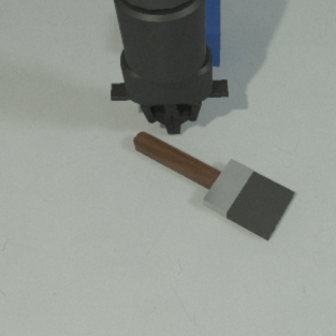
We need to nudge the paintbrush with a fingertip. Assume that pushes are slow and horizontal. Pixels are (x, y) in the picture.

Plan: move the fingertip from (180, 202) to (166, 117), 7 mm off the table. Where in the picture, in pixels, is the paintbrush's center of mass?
(221, 184)

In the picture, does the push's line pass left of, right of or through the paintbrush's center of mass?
Left of it

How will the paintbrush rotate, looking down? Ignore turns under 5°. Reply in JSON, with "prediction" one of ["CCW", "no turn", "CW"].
{"prediction": "CW"}
